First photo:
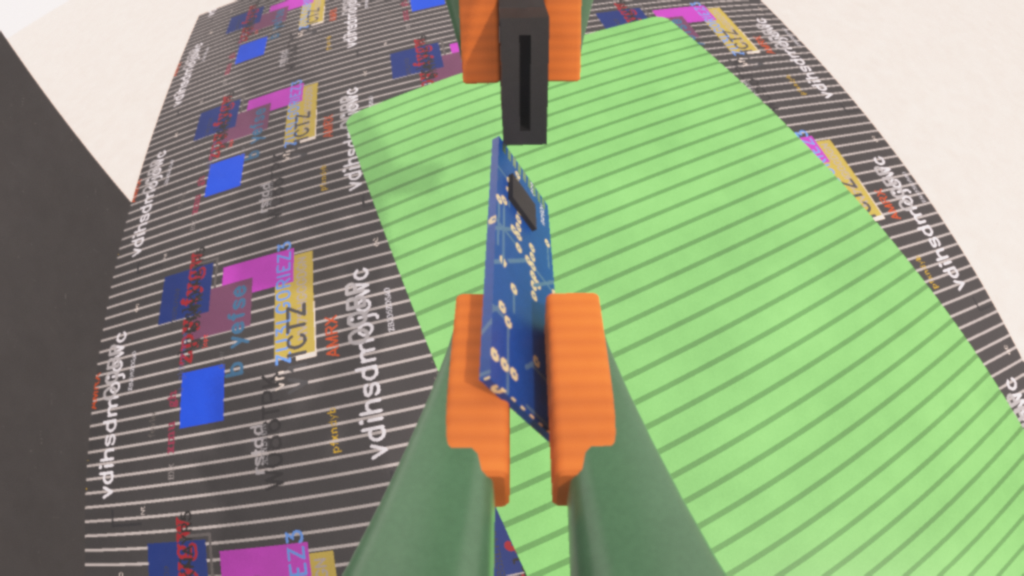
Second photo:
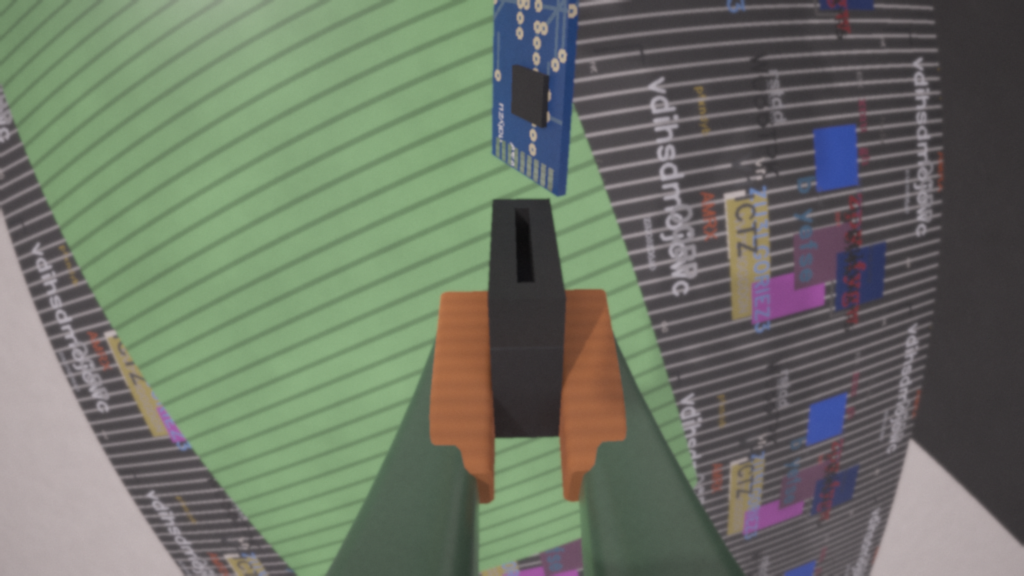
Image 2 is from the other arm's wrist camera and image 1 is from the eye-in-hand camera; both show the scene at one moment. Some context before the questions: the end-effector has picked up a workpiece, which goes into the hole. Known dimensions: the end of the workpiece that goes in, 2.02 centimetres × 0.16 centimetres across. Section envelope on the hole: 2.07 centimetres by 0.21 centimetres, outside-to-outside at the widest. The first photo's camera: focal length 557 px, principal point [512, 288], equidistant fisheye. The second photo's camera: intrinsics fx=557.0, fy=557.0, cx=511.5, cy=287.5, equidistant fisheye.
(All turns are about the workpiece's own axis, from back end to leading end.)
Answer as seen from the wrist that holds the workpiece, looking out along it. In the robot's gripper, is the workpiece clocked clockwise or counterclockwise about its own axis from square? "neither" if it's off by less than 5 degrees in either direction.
counterclockwise
